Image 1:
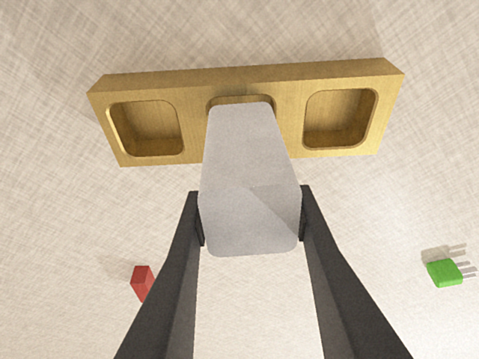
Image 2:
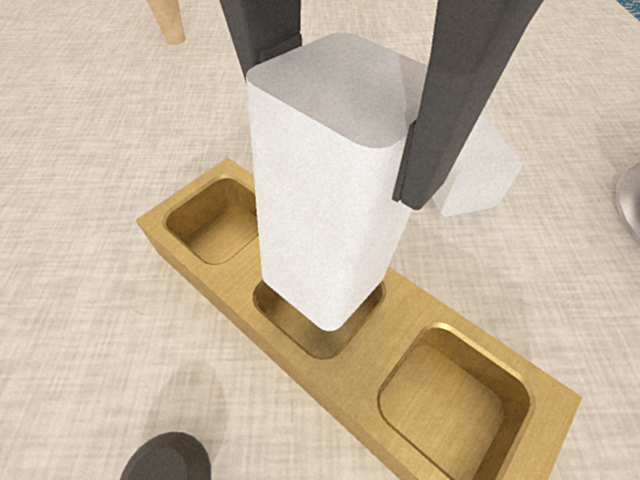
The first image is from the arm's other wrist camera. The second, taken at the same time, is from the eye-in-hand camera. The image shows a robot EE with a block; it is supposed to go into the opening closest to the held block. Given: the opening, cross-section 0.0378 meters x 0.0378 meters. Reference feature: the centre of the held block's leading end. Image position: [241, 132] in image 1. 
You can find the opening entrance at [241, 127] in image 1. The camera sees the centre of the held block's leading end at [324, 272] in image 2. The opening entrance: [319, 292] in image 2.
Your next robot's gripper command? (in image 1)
Swing the block's tail end 6° away from the viewer, pivoting on its tip. Shift the block 2.8 mm away from the viewer. Then slide it straight in.

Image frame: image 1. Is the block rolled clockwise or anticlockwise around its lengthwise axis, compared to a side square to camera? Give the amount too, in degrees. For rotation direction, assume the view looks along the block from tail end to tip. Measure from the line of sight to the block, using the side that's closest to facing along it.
clockwise, 2°

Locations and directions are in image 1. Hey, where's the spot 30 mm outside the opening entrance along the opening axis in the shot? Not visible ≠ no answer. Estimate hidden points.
[243, 158]

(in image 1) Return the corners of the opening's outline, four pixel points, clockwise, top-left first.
[205, 98], [275, 94], [272, 151], [213, 154]

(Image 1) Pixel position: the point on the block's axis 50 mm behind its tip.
[247, 188]

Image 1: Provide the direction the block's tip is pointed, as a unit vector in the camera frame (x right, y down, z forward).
[-0.04, -0.60, 0.80]

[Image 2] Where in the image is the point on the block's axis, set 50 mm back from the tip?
[343, 160]

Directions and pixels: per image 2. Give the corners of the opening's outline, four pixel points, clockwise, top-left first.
[247, 297], [315, 234], [390, 287], [325, 365]

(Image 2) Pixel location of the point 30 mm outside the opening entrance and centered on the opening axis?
[319, 247]

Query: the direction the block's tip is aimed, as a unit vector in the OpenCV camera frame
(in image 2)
[-0.08, 0.62, 0.78]

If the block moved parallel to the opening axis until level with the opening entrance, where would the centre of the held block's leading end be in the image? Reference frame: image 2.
[324, 286]

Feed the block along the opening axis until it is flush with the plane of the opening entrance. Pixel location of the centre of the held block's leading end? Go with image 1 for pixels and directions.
[241, 123]
